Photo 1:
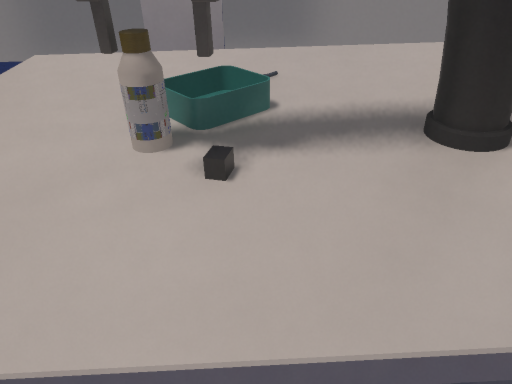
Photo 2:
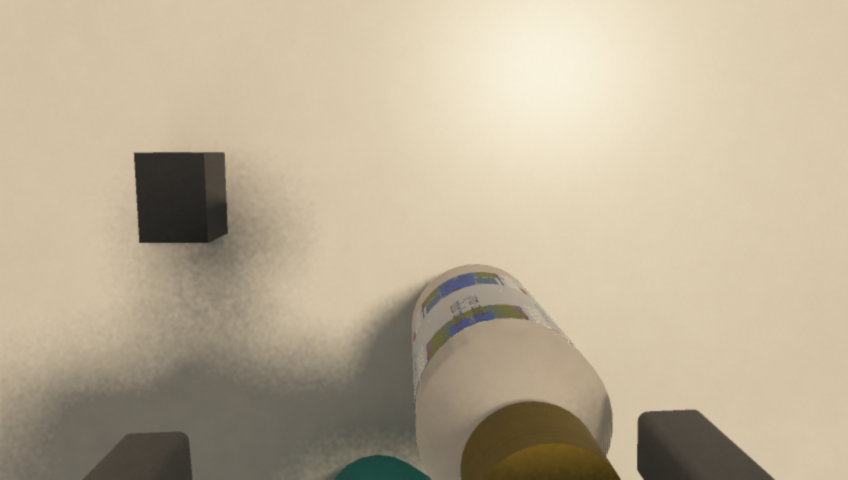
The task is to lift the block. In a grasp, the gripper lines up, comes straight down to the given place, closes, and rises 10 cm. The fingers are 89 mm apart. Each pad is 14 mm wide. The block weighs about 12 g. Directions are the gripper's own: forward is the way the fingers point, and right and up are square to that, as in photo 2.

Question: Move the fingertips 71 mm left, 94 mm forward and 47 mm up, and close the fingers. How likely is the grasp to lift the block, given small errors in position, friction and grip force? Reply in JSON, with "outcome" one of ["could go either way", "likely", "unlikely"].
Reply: {"outcome": "likely"}
